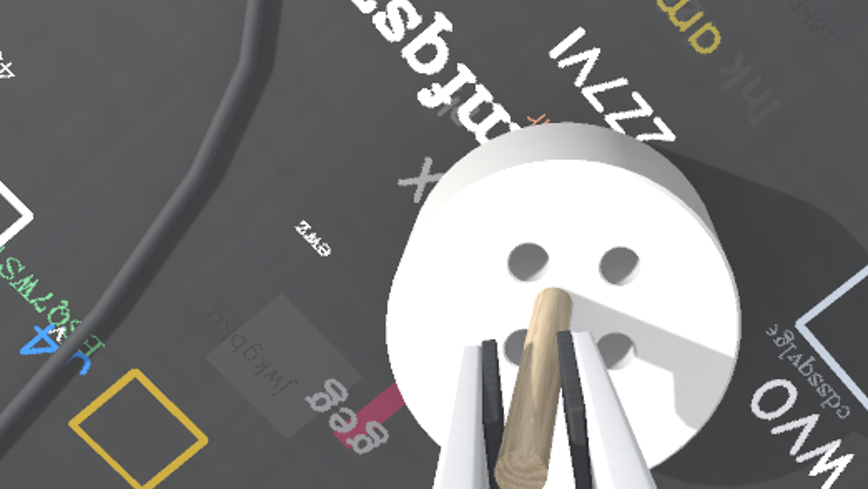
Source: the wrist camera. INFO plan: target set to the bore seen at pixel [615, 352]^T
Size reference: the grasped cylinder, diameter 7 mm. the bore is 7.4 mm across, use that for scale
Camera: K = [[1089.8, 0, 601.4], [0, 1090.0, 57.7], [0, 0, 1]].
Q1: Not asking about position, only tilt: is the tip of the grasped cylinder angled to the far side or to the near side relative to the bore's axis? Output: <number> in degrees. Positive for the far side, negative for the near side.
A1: 0

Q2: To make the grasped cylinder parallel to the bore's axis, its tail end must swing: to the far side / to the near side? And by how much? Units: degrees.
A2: 0 deg

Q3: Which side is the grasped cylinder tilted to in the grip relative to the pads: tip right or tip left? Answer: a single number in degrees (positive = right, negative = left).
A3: 8

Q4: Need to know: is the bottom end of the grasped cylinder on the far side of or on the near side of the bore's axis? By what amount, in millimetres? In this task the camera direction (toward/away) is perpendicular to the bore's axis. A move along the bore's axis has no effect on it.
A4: near side, 10.2 mm

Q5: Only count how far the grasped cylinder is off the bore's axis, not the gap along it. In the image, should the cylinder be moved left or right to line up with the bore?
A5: Right

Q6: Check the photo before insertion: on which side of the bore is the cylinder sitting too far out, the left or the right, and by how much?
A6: The left, 10.8 mm

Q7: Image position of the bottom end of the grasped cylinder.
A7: (553, 305)

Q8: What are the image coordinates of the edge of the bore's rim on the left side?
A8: (595, 354)

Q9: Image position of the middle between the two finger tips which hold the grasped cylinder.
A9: (530, 373)

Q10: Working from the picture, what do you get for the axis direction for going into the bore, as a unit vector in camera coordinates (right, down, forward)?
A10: [-0.04, -0.19, 0.98]

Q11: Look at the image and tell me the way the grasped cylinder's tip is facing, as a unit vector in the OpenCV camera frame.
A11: [0.04, -0.18, 0.98]

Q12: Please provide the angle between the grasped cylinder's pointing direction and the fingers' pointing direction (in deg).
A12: 8 deg

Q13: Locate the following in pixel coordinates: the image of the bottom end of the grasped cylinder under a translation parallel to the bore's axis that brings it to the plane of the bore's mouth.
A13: (553, 304)

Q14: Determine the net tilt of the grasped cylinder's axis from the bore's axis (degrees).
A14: 4 deg
